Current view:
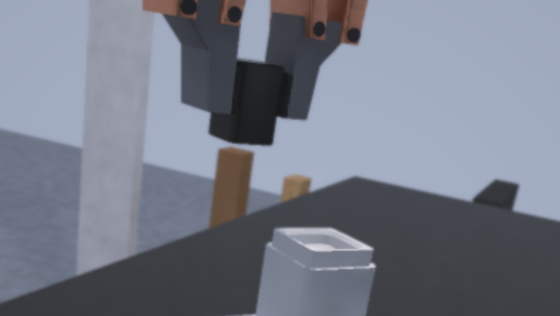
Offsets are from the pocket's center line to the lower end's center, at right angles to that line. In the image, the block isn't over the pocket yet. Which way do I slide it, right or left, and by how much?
Right, 33.5 mm
